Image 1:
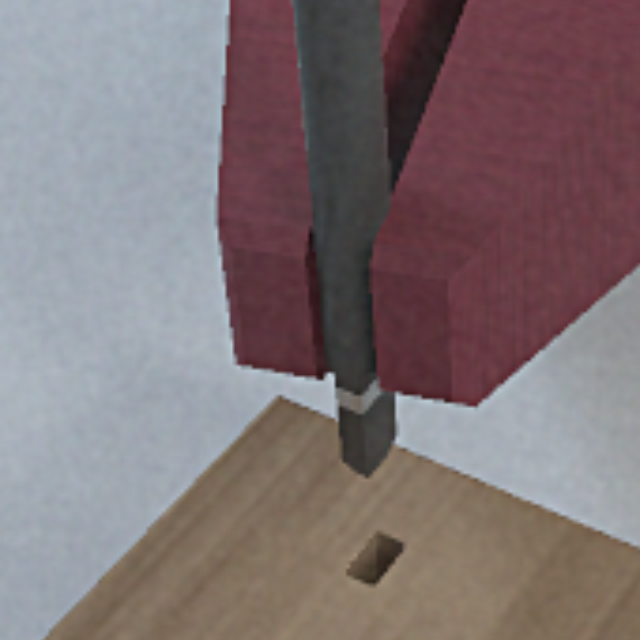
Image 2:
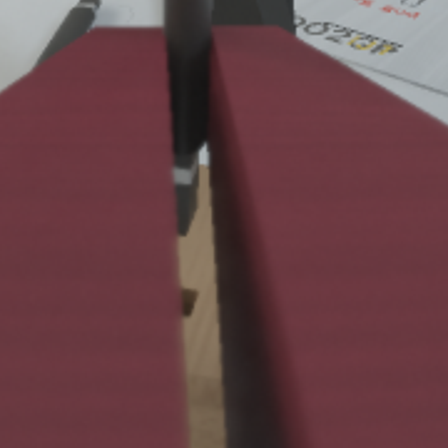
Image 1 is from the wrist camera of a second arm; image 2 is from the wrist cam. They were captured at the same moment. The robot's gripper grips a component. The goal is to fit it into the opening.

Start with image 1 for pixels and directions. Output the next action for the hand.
It's lined up and straight, so guide it straight in.
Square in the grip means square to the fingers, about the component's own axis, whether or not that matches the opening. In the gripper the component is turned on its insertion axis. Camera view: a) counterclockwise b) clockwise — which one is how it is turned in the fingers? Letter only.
b
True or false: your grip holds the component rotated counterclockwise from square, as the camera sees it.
False
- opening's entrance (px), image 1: [375, 558]
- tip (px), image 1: [370, 464]
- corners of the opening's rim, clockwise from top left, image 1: [377, 530], [407, 544], [373, 586], [342, 572]
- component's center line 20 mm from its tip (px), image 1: [355, 253]
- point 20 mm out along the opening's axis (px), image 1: [361, 367]
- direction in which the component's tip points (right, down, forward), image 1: [0.04, 0.80, 0.60]
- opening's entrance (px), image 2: [182, 301]
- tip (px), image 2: [183, 229]
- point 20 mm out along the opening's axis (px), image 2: [186, 154]
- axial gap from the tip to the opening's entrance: 10.4 mm
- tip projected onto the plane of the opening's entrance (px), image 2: [181, 301]
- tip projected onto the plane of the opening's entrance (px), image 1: [377, 559]
